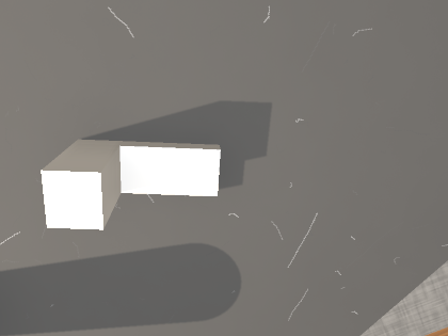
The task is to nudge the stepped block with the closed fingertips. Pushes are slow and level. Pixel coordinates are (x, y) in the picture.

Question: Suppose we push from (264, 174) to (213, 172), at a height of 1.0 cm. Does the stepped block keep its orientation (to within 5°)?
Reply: Yes.
